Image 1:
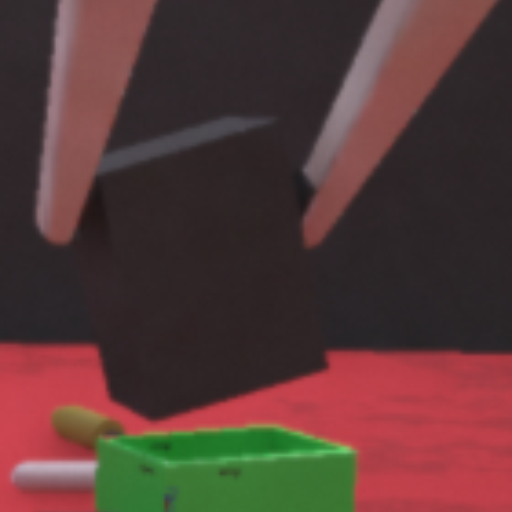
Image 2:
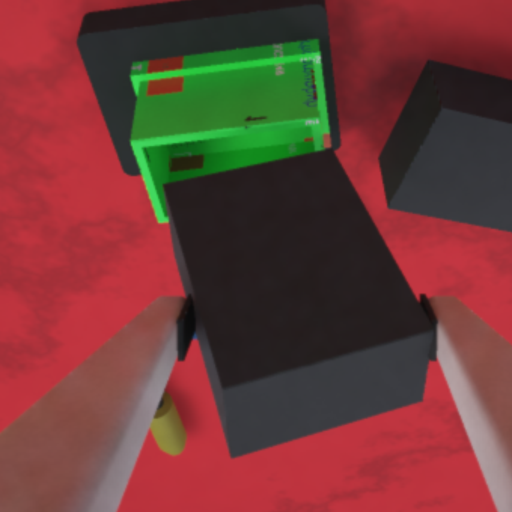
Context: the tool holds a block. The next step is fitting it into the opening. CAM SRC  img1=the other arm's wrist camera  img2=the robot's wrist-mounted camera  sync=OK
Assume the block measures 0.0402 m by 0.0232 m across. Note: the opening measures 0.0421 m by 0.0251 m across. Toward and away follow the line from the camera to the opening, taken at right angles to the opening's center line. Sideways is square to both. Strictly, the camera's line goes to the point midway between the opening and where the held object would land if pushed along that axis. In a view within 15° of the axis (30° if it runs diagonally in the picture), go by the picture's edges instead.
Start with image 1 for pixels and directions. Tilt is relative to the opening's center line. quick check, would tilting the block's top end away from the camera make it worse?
no
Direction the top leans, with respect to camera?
Toward the camera.
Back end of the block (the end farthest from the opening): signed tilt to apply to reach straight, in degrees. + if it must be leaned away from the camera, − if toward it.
8.7°
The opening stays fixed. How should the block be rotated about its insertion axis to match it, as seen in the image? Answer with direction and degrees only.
counterclockwise 6.5 degrees
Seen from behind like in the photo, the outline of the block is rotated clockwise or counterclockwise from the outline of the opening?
clockwise
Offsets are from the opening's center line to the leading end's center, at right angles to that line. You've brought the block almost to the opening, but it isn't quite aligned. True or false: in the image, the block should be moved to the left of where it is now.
False
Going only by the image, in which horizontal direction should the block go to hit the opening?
Rightward
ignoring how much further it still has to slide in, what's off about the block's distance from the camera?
it's too close
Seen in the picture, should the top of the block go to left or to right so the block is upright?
right
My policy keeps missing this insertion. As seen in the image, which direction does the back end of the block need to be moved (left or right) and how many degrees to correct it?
Right, 12.3 degrees
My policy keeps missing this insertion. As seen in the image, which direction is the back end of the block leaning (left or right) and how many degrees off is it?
Left, 12.3 degrees
